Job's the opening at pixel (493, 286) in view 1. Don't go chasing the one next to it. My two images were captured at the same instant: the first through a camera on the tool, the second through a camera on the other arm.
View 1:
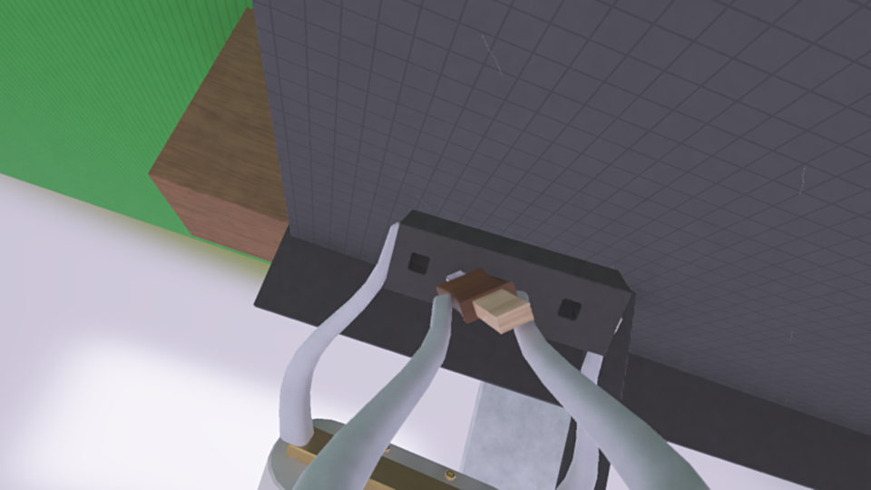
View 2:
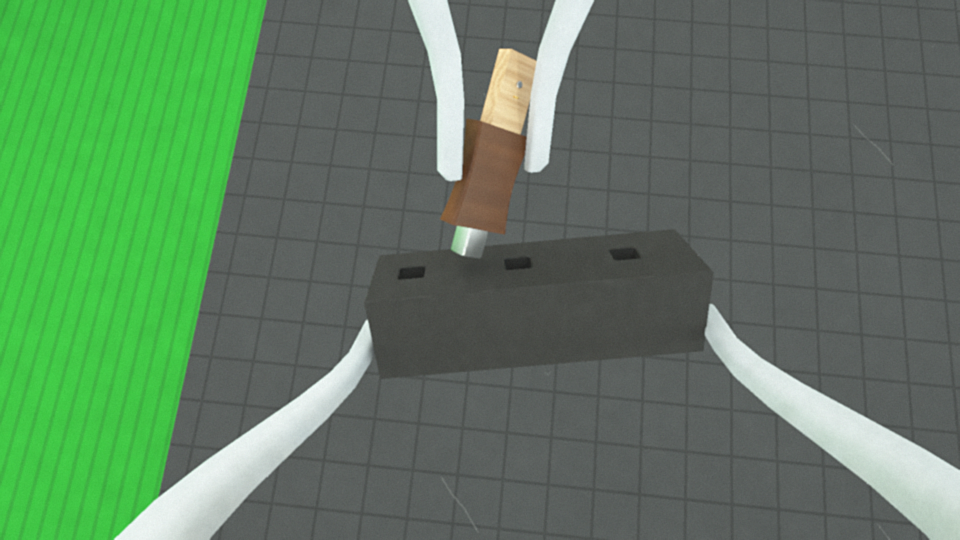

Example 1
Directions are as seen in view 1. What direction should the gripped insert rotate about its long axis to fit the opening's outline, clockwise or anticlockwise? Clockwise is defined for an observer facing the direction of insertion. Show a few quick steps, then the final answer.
Across its leading end, its midline runs from x=447, y=284 to x=463, y=278
Matched to the opening, that would run from x=447, y=279 to x=463, y=283
So it's rolled about 33° anticlockwise
Answer: clockwise
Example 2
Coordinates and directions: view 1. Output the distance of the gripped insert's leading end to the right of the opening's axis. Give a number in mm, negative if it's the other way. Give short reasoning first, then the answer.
Leading end at x=455, y=281, opening at x=493, y=286
Gap along the axis ≈ 4.0 mm
Pushed straight in, it lands at x=457, y=277
Its miss has a component of 37.4 px to the left
Scale that way ≈ 2.87 px/mm
Offset = 37.4 / 2.87 = 13.0 mm
Answer: -13.0
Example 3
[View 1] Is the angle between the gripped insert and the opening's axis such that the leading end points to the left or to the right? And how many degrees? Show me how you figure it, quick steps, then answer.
Leading end at x=455, y=281
30 mm back along its center line: x=487, y=301
If it were straight, that would be at x=443, y=318
The difference has a component of 39.2 px to the right
At about 3.54 px/mm, that's 39.2 / 3.54 = 11.1 mm
Its rear end leans asin(11.1 / 30) = 22° that way, so its leading end points to the left
Answer: left, 22 deg
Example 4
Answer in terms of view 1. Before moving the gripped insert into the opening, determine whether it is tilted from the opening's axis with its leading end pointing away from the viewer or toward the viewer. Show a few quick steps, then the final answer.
Leading end at x=455, y=281
30 mm back along its center line: x=487, y=301
If it were straight, that would be at x=443, y=318
The difference has a component of 22.5 px toward the viewer
At about 3.23 px/mm, that's 22.5 / 3.23 = 7.0 mm
Its rear end leans asin(7.0 / 30) = 13° that way, so its leading end points away from the viewer
Answer: away
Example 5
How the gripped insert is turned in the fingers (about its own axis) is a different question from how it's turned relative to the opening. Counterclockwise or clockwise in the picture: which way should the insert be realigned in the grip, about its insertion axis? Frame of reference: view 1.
clockwise
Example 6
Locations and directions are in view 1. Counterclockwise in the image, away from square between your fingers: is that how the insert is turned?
Yes
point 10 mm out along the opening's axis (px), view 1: x=492, y=297
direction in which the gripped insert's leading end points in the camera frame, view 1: [-0.26, -0.11, 0.96]
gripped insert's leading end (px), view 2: x=465, y=254
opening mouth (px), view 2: x=518, y=262
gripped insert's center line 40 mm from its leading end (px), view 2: x=509, y=93
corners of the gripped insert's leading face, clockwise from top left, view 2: x=449, y=249, x=468, y=252, x=481, y=258, x=462, y=256
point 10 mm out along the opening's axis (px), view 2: x=515, y=226
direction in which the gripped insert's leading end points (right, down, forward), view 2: [-0.27, 0.95, 0.19]
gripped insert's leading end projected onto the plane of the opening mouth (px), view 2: x=467, y=268
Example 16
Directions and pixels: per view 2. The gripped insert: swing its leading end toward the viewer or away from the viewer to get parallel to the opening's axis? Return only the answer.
away
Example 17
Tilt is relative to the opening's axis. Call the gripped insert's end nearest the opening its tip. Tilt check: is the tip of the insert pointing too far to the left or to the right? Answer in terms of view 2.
left
